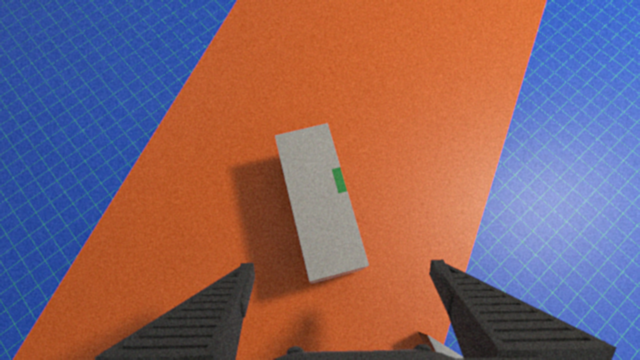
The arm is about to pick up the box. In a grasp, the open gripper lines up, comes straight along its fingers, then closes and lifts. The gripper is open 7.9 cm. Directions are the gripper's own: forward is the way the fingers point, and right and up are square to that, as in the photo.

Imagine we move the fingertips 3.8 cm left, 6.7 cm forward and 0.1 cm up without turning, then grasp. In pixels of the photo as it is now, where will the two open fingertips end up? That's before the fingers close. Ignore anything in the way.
(210, 204) and (337, 202)

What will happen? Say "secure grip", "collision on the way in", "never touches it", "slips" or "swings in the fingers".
collision on the way in

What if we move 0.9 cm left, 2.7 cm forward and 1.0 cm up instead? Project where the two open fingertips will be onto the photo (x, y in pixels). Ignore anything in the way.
(244, 222) and (399, 219)

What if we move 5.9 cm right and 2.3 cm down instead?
(383, 308) and (548, 305)

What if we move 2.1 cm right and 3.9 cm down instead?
(303, 334) and (463, 331)

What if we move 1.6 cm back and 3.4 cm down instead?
(255, 355) and (432, 352)
